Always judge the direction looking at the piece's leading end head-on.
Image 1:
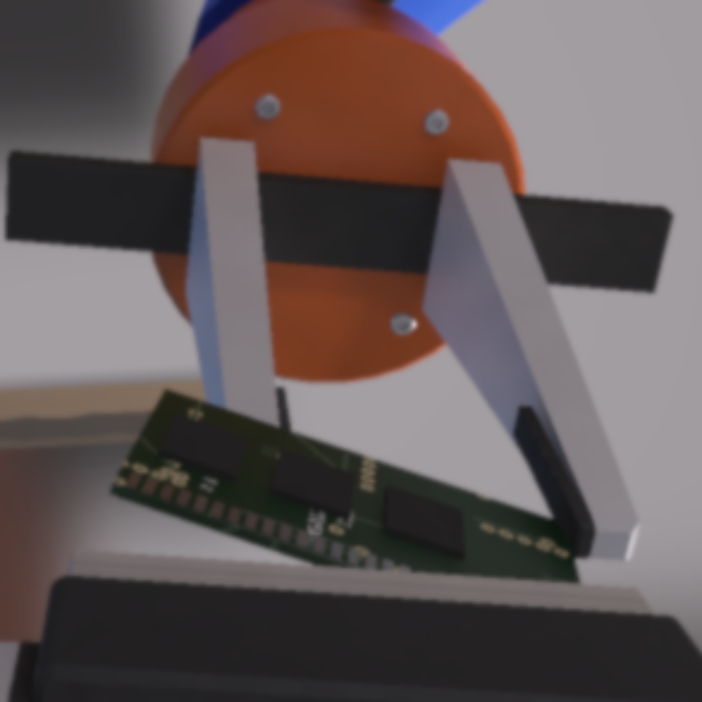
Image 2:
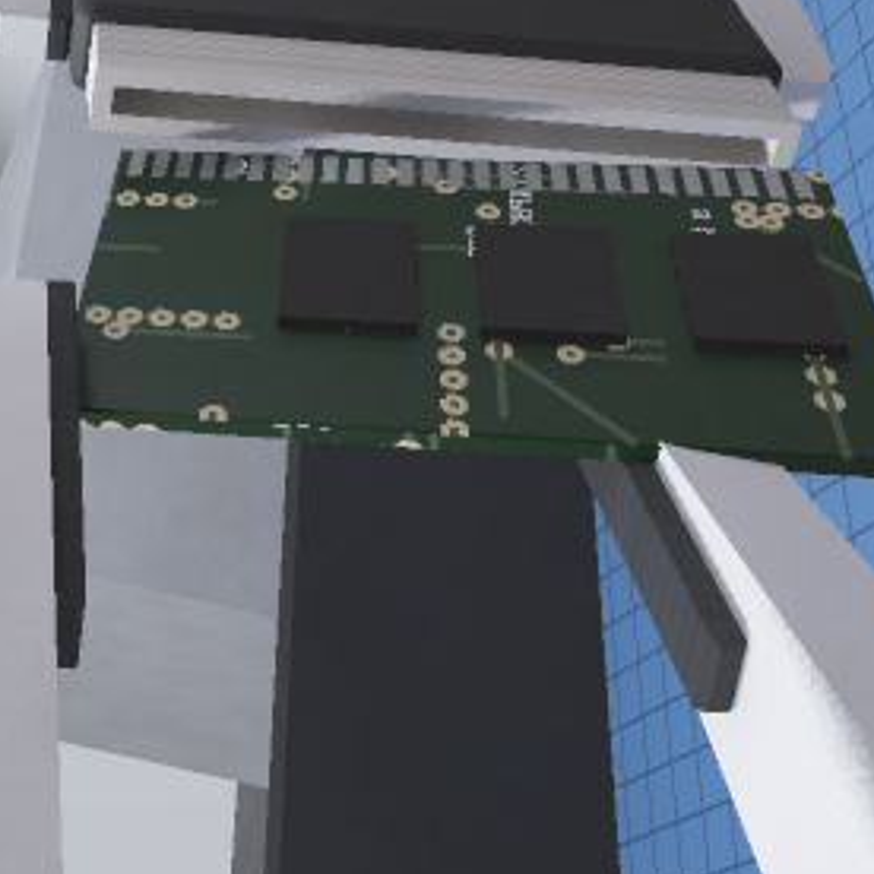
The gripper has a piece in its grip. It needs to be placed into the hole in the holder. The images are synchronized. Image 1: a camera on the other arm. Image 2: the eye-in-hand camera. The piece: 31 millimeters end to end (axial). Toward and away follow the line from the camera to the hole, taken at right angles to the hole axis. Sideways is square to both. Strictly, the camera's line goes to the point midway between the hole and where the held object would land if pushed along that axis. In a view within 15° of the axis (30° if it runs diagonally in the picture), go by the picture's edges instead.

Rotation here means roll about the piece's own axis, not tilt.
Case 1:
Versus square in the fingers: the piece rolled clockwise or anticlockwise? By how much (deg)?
10.9 degrees clockwise
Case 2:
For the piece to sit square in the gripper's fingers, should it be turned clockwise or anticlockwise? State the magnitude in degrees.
10.9 degrees anticlockwise
